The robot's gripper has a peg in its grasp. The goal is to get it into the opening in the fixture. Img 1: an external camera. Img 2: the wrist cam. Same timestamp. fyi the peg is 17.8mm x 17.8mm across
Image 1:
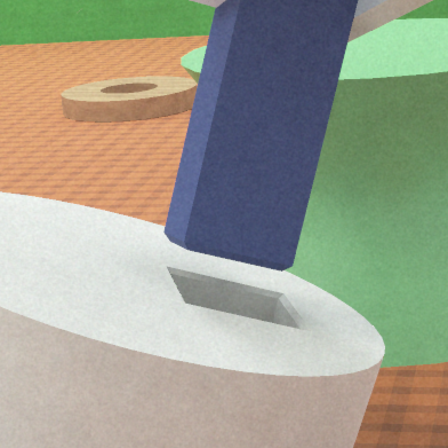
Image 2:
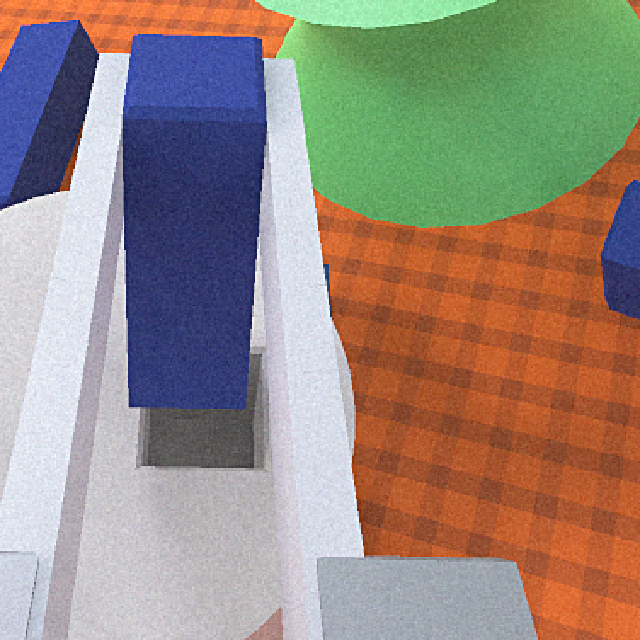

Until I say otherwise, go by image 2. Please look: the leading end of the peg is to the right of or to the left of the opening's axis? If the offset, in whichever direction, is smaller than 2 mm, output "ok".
left

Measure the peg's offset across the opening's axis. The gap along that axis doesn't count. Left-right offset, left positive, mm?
2.9 mm

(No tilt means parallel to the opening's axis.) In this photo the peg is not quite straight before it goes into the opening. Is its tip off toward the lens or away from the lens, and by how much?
Toward the lens, 10°

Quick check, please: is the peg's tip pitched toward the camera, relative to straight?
Yes

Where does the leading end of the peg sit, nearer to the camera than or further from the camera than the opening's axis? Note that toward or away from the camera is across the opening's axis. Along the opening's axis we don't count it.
further

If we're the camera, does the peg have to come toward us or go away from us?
toward us

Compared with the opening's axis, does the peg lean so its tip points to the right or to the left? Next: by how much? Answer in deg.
right, 1 degree
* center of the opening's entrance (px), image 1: (236, 298)
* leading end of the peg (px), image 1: (224, 256)
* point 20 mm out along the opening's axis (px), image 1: (272, 177)
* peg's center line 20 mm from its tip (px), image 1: (253, 133)
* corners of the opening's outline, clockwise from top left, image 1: (171, 268), (280, 293), (305, 329), (189, 302)
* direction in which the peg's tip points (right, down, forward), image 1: [-0.23, 0.96, 0.15]
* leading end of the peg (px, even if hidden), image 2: (188, 363)
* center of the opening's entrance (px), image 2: (204, 405)
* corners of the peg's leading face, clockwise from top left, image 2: (143, 324), (236, 325), (237, 406), (137, 405)
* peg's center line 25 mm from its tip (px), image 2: (191, 254)
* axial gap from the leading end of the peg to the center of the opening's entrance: 5.3 mm
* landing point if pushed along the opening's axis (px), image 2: (188, 379)
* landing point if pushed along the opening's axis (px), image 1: (215, 286)
